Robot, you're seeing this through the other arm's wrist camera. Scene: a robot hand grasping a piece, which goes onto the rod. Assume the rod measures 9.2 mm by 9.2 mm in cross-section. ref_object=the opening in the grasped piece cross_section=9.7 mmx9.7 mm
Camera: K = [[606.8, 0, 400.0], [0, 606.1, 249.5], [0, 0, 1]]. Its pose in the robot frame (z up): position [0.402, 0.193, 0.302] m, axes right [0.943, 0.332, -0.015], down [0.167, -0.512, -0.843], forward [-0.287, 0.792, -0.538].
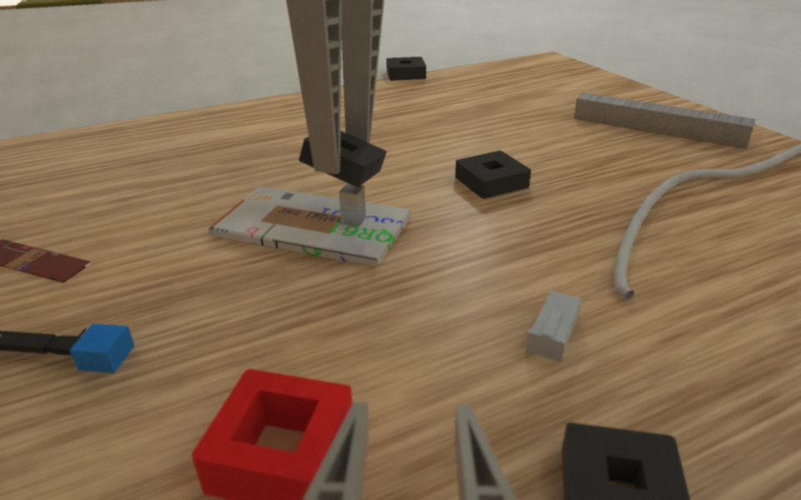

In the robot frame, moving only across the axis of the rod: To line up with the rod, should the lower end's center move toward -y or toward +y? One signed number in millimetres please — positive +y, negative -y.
-2.6
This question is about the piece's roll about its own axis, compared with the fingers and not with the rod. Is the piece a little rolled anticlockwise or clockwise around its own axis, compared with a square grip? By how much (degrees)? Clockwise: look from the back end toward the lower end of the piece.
Anticlockwise, 1°
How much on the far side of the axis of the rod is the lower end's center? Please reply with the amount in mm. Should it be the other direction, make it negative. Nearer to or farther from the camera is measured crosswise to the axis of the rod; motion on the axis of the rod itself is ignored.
4.9
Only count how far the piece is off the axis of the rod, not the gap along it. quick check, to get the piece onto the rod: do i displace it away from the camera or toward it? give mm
toward the camera, 4.9 mm
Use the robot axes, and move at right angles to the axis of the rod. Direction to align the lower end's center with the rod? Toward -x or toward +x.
+x
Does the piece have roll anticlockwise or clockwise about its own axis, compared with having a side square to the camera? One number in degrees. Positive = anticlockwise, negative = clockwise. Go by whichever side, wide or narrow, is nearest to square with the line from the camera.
-18
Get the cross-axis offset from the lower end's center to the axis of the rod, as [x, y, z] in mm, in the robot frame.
[6.0, -2.6, 0.0]
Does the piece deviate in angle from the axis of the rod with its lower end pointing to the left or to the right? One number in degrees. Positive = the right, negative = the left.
-20
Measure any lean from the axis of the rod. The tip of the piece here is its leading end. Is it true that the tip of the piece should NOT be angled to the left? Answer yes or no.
yes
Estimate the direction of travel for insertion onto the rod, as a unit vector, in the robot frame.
[0.00, 0.00, -1.00]
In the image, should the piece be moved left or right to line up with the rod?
Right
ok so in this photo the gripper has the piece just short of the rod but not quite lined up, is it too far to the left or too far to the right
too far to the left
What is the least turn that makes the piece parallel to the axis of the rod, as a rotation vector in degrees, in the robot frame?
[10, -17, 0]
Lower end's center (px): (340, 166)
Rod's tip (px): (351, 188)
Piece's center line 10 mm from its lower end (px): (346, 146)
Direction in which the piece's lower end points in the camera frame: [-0.32, 0.83, 0.45]
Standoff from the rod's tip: 9.7 mm
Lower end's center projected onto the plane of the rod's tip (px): (342, 184)
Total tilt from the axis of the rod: 20°
